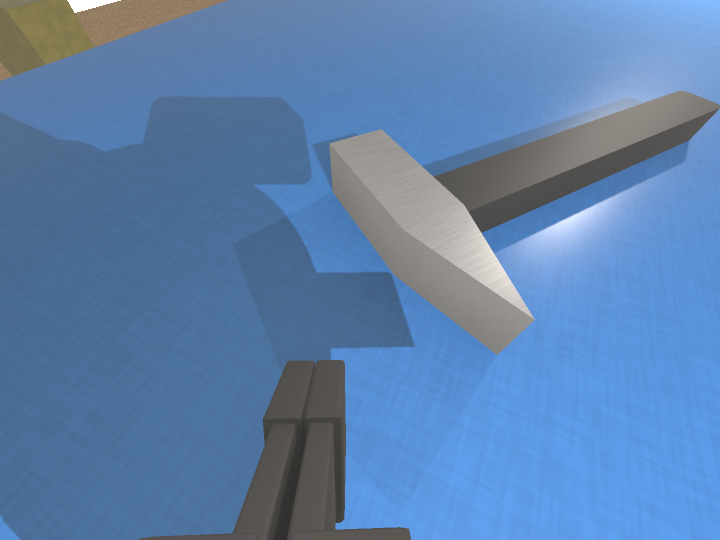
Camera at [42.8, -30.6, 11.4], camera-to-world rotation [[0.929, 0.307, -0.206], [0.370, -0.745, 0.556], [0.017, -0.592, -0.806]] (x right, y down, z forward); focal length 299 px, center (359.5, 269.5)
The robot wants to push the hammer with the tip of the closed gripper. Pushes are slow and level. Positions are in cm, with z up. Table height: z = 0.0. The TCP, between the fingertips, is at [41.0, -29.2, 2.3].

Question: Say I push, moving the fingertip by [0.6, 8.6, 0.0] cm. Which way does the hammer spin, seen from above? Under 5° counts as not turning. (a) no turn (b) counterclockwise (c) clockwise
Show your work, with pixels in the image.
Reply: The push goes from [317, 403] to [418, 214].
In the image, it goes mostly up.
The center of mass is at [427, 206]. Projected to the push's height, it's at [431, 193].
The push's line passes through the center of mass.
Pushing up, through the center of mass, slides it with almost no turn.
Answer: a
